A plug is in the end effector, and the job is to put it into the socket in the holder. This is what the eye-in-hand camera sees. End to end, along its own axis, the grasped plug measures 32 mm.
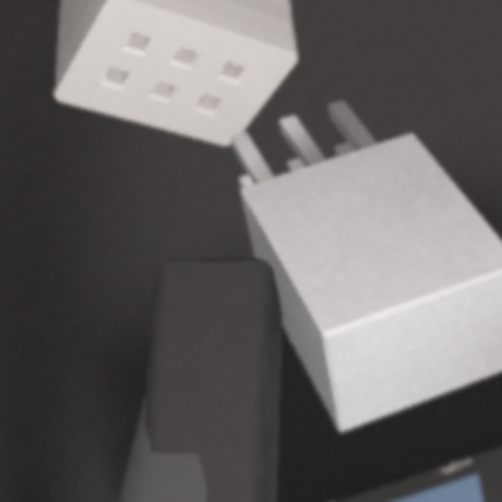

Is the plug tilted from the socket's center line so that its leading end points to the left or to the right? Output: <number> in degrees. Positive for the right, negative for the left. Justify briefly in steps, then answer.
Leading end at (292, 145)
30 mm back along its center line: (416, 333)
If it were straight, that would be at (327, 414)
The difference has a component of 89.5 px to the right
At about 12.13 px/mm, that's 89.5 / 12.13 = 7.4 mm
Its back end leans asin(7.4 / 30) = 14° that way, so its leading end points to the left
Final answer: -14

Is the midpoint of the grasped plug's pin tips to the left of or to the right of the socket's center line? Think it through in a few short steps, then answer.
Leading end at (292, 145), socket at (175, 75)
Gap along the axis ≈ 5.9 mm
Pushed straight in, it lands at (286, 102)
Its miss has a component of 108.9 px to the right
Scale that way ≈ 10.04 px/mm
Offset = 108.9 / 10.04 = 10.8 mm
Final answer: right

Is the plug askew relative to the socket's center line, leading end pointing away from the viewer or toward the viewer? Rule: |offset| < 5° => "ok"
away

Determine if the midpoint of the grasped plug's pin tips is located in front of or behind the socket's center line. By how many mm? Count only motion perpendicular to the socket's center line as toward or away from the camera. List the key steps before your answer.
Leading end at (292, 145), socket at (175, 75)
Gap along the axis ≈ 5.9 mm
Pushed straight in, it lands at (286, 102)
Its miss has a component of 37.3 px away from the viewer
Scale that way ≈ 6.86 px/mm
Offset = 37.3 / 6.86 = 5.4 mm
Final answer: behind, 5.4 mm

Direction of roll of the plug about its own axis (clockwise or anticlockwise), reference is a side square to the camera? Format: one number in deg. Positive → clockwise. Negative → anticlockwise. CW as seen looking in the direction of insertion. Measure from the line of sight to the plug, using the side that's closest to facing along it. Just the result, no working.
19

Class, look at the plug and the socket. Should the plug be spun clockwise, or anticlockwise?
clockwise

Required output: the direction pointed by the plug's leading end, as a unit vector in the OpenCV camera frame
[-0.39, -0.67, 0.64]
